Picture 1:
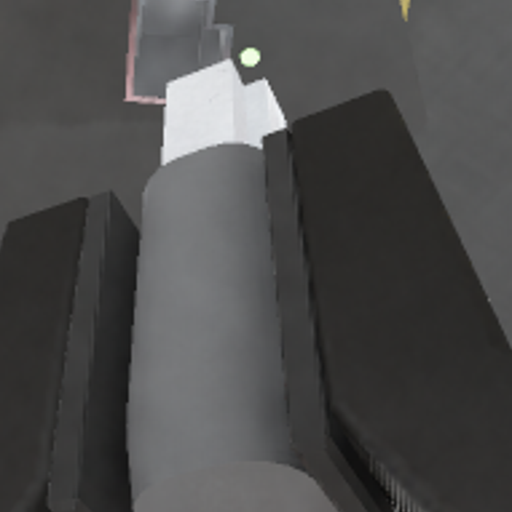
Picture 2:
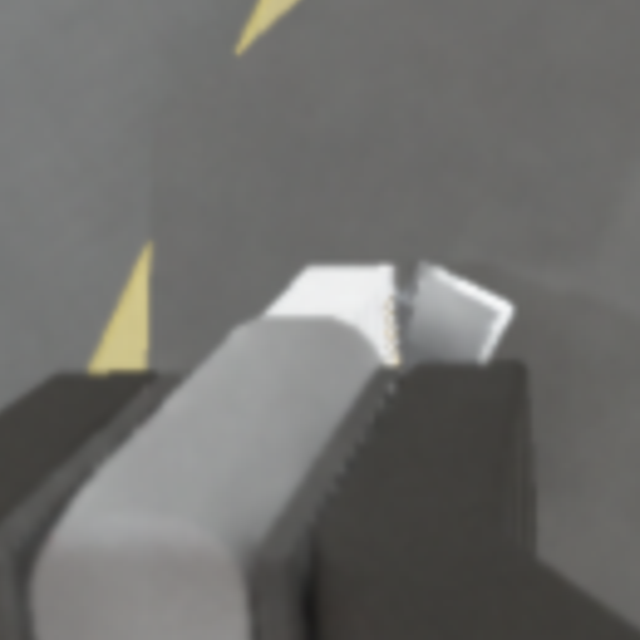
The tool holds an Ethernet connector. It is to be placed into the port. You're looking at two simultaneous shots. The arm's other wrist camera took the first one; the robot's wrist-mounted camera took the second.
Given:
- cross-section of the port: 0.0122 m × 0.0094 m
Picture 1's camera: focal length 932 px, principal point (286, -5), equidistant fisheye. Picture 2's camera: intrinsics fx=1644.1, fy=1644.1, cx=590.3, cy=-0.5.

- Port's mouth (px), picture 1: (169, 49)
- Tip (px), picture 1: (222, 116)
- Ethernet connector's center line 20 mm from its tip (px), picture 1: (227, 247)
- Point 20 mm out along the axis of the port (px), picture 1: (161, 155)
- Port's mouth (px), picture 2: (432, 353)
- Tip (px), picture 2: (355, 338)
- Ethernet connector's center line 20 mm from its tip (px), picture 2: (285, 435)
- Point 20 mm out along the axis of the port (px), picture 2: (381, 444)
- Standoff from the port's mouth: 10 mm
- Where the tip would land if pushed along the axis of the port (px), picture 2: (382, 302)
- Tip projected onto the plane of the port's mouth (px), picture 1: (221, 69)
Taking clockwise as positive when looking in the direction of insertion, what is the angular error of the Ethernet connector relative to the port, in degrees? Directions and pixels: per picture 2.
-29°
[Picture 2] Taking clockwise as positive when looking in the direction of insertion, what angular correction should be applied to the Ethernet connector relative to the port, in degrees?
29°
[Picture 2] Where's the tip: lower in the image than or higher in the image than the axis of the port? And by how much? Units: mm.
4 mm higher
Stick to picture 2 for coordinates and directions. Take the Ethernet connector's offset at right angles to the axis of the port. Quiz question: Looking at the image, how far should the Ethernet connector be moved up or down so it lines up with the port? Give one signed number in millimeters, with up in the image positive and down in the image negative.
-4 mm
